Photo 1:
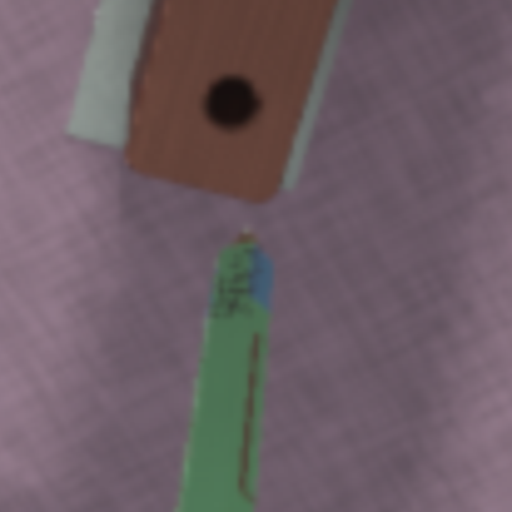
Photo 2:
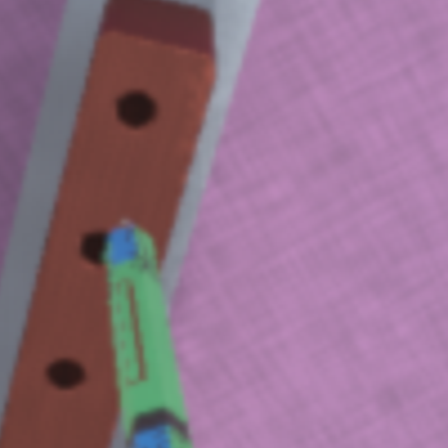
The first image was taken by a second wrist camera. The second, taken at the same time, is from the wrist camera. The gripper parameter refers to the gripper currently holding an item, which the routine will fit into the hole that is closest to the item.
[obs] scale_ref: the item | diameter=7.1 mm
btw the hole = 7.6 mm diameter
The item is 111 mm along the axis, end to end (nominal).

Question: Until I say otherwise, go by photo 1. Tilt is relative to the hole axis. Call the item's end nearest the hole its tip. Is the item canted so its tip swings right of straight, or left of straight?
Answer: Right

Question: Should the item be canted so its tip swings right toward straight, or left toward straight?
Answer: Left

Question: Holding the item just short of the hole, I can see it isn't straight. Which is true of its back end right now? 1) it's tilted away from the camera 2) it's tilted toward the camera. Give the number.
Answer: 1

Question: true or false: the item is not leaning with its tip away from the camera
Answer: true

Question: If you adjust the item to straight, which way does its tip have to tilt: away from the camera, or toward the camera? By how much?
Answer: Away from the camera, 3 degrees
